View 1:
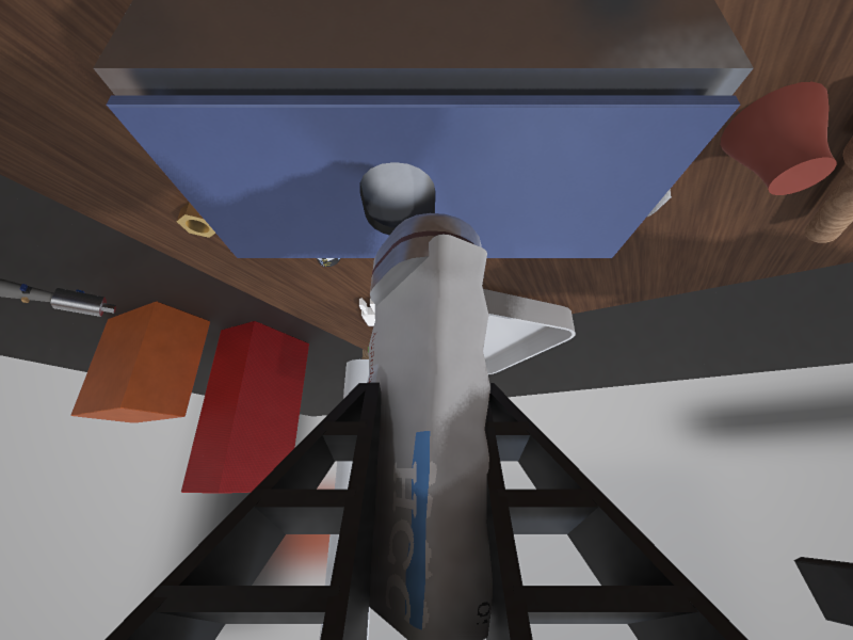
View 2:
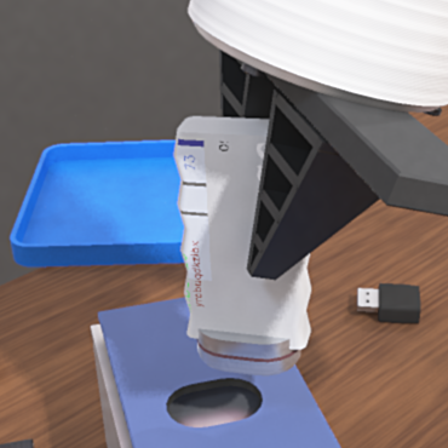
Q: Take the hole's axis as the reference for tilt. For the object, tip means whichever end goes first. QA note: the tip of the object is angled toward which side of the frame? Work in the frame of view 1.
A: Right

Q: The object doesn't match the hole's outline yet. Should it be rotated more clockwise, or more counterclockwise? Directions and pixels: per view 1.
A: It should be rotated more counterclockwise.

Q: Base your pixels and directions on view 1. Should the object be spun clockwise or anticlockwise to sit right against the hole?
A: anticlockwise

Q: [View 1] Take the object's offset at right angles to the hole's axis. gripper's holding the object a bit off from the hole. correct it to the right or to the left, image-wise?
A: to the left

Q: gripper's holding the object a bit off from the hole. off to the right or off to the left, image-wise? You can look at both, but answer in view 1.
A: to the right

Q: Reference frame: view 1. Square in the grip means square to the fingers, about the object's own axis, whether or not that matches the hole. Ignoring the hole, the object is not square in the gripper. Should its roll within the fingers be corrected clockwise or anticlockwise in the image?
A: Anticlockwise

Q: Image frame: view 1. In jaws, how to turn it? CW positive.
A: -30°

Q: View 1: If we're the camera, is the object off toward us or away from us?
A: toward us
